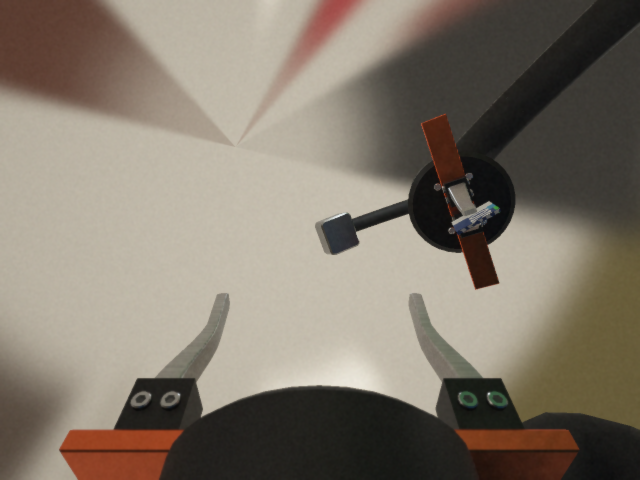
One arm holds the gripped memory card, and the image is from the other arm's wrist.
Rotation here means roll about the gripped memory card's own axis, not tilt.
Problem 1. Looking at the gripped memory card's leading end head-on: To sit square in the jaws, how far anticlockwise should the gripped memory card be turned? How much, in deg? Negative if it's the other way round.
-13
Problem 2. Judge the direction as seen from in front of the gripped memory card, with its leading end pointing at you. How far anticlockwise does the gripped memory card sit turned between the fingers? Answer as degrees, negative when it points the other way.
13
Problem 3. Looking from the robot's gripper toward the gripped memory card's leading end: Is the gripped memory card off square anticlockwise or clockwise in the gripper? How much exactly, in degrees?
clockwise, 13°
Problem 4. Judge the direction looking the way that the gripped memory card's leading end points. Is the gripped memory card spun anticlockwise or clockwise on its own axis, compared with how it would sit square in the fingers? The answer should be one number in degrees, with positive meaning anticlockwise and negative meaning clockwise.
-13
